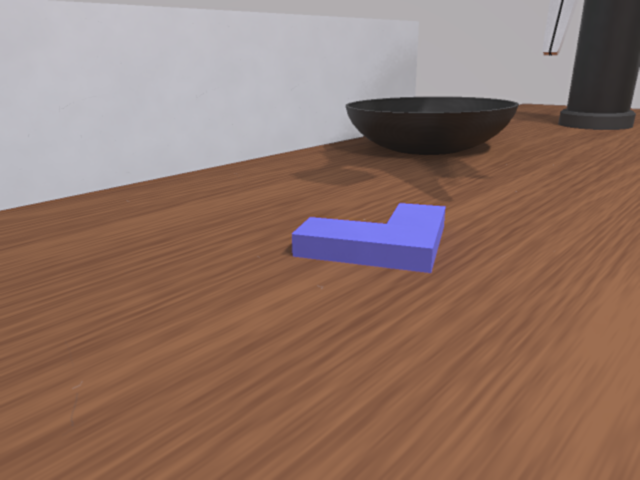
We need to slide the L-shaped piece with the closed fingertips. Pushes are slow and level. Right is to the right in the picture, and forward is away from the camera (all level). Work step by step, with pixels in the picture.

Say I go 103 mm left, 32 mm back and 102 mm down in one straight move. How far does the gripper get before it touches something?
Path of the gripper's tip: [550, 53] to [370, 247]
Height above the table: 95 mm to -7 mm
After 119 mm, a finger hits the L-shaped piece at [407, 210].
Answer: About 119 mm
